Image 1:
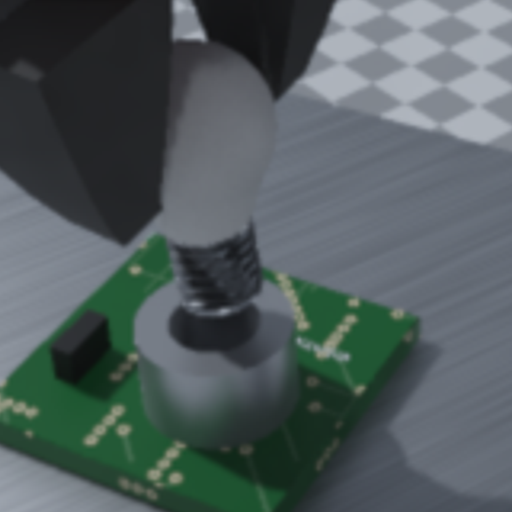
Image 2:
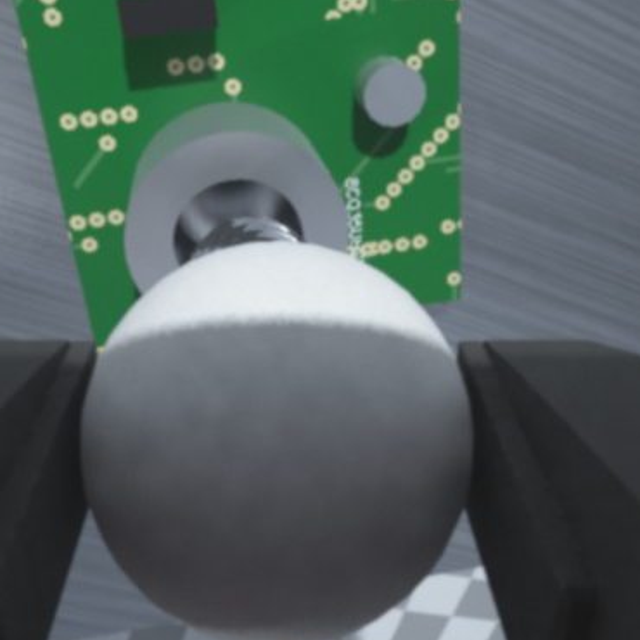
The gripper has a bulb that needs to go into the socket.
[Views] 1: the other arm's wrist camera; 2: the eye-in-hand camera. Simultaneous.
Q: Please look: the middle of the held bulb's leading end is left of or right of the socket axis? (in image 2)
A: right
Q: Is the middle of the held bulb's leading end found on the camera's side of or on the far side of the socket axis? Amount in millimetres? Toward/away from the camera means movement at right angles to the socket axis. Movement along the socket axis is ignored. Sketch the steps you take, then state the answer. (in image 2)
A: Image 2: leading end at (251,276), socket at (238,241)
Image 1: leading end at (221,290), socket at (214,321)
Let g be the gap along the axis, d the offset away from image 2's camera, and s the offset to the right in image 2
s ≈ 0.6 mm
In image 2 it looks 3.9 mm out along the axis: 0.39 g + 0.92 d - 0.01 s = 3.9
In image 1 it looks 4.7 mm out along the axis: 0.77 g - 0.34 d + 0.54 s = 4.7
Solving: g = 6.4 mm, d = 1.5 mm
Answer: far side, 1.5 mm
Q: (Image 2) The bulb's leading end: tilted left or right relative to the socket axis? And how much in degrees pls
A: right, 1°
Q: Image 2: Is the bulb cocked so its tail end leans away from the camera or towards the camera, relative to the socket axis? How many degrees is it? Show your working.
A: If it were straight, the bulb would be seen about 26° from end-on
It's seen about 21° from end-on
Its tail end leans 26 - 21 = 5° towards the camera, so its leading end points away from the camera
Answer: towards, 5°
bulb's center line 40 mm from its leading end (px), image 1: (177,68)
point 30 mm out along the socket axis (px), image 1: (198,164)
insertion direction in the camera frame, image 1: [0.03, 0.83, 0.55]
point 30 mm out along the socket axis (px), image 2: (267,392)
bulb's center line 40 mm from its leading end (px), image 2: (293,532)
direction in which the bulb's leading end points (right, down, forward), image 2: [-0.09, -0.31, 0.95]
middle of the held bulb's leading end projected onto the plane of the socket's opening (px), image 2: (246,252)
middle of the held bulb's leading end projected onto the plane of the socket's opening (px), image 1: (224,321)
